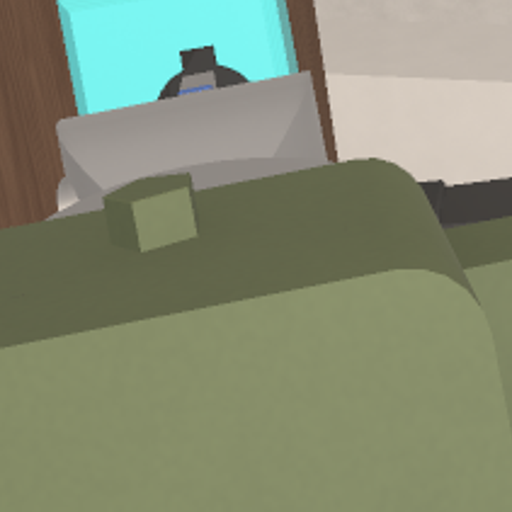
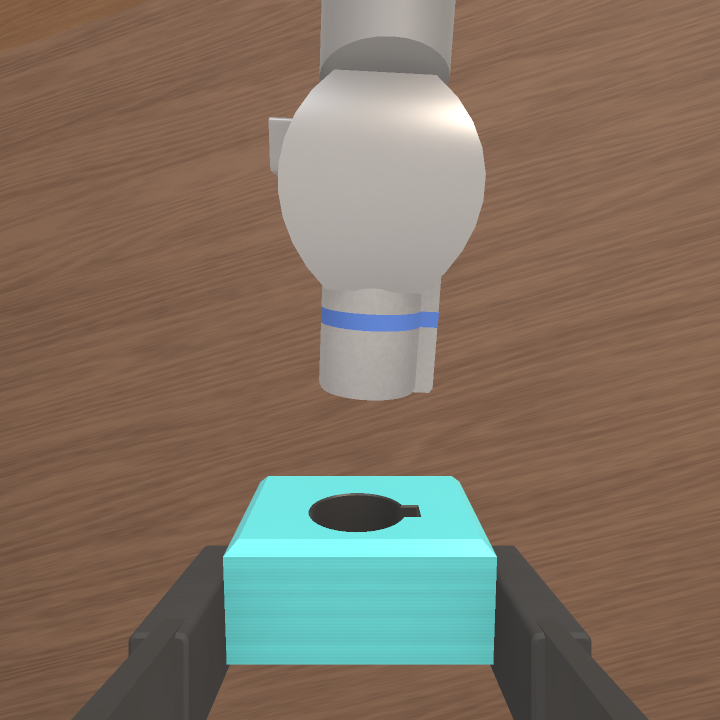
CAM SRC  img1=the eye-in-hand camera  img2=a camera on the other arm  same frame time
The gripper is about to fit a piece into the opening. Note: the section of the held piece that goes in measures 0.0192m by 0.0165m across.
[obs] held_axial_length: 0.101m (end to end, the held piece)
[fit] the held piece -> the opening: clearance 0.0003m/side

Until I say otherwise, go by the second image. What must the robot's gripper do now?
Swing the piece's rear end 3 degrees to the left and 5 degrees away from the viewer, pivoting on its tip. Move the piece 1.8 mm to the left and 3.3 mm away from the viewer. Then push it straight in.
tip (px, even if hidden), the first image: [213, 150]
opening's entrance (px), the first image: [209, 120]
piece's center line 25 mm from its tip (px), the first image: [208, 198]
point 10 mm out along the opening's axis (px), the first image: [203, 138]
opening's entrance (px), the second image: [356, 510]
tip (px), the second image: [367, 386]
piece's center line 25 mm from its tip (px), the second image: [374, 237]
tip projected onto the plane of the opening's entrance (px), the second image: [366, 518]
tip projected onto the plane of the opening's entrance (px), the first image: [228, 105]
